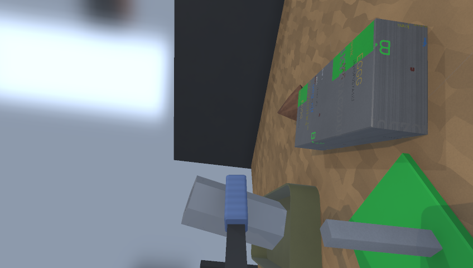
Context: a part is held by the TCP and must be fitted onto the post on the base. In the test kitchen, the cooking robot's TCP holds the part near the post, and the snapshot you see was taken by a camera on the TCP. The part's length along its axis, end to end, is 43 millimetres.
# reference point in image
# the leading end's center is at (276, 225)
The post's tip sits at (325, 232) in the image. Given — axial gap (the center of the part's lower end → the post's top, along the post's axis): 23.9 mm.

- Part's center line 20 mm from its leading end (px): (237, 213)
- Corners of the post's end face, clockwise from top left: (326, 218), (332, 237), (324, 247), (319, 228)
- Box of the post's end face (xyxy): [319, 218, 332, 247]
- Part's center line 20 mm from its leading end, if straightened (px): (234, 220)
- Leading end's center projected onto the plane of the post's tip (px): (324, 230)
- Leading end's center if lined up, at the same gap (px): (276, 227)
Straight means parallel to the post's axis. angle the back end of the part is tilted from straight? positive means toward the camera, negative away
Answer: +10°
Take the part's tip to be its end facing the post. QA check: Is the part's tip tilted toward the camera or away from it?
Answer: The tip is tilted 10° away from the camera.
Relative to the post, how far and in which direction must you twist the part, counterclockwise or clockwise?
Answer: Twist it 6° clockwise.
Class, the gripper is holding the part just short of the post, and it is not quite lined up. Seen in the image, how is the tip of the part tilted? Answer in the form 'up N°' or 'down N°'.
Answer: down 10°
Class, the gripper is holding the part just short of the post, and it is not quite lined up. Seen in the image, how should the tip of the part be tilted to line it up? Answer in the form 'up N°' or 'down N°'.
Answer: up 10°
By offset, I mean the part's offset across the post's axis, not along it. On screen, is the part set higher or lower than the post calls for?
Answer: higher
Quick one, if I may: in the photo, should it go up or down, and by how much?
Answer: Down, 1.2 mm
